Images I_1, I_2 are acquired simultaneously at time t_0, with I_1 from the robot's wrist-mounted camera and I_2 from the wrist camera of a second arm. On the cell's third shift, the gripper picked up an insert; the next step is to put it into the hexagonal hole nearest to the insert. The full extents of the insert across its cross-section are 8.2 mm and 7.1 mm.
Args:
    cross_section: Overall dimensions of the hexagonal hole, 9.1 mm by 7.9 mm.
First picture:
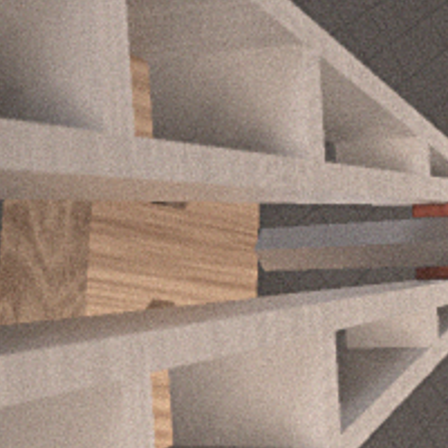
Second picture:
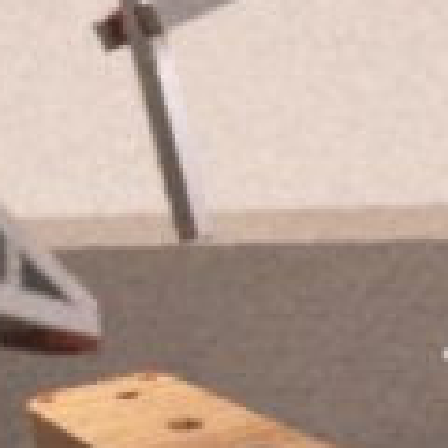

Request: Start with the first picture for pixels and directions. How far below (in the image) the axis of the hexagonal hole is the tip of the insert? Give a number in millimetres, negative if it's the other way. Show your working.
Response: Tip at (270, 249), hexagonal hole at (162, 319)
Gap along the axis ≈ 39.2 mm
Pushed straight in, it lands at (148, 287)
Its miss has a component of 34.5 px toward the top of the picture
Scale that way ≈ 5.16 px/mm
Offset = 34.5 / 5.16 = 6.7 mm
=> -6.7
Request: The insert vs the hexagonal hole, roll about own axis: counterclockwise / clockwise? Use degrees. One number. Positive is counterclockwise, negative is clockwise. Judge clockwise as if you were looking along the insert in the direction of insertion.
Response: 13
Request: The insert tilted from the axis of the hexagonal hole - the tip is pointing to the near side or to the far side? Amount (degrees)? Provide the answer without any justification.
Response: 2° to the near side
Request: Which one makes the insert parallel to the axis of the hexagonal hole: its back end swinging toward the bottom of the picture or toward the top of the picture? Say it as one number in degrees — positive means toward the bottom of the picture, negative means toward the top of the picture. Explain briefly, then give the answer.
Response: Tip at (270, 249)
30 mm back along its center line: (401, 243)
If it were straight, that would be at (388, 212)
The difference has a component of 33.2 px toward the bottom of the picture
At about 6.47 px/mm, that's 33.2 / 6.47 = 5.1 mm
Its back end leans asin(5.1 / 30) = 10° that way, so its tip points toward the top of the picture
=> -10
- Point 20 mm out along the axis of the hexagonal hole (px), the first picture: (221, 303)
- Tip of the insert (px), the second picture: (196, 240)
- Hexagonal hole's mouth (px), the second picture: (185, 424)
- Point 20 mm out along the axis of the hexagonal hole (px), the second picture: (177, 332)
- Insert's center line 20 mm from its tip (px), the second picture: (171, 138)
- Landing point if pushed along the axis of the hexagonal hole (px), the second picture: (211, 428)
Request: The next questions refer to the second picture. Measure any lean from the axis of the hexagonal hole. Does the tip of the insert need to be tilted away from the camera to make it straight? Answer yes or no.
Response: yes
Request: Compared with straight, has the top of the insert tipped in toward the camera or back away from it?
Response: It has tipped 5 degrees back away from the camera.
